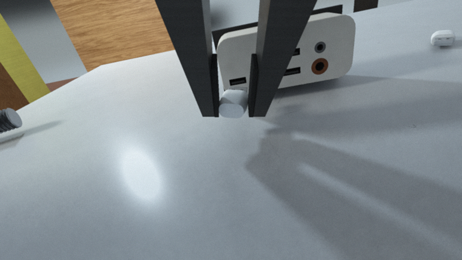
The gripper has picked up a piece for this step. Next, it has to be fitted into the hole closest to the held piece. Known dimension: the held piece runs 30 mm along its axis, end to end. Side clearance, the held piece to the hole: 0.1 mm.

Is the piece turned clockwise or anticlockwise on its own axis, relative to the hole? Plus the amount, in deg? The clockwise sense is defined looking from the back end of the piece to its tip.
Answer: clockwise, 11 degrees
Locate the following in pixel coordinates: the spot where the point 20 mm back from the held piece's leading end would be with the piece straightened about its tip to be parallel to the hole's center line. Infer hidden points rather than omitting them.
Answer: (239,102)
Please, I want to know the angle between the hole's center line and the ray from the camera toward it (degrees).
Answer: 18 degrees
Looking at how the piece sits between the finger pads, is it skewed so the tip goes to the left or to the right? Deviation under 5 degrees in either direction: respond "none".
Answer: right
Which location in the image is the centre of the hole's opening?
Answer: (237,81)
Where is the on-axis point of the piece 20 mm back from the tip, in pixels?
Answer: (233,102)
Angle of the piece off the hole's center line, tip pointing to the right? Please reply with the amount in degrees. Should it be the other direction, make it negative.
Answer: 9
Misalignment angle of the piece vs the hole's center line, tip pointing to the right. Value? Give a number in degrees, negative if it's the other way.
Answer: 9
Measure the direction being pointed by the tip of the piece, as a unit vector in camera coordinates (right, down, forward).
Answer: [0.16, -0.54, 0.83]
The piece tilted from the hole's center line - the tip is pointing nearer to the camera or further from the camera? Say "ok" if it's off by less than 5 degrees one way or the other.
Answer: ok
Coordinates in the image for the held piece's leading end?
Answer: (238,89)
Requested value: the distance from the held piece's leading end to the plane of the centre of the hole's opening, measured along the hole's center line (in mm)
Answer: 17.2 mm
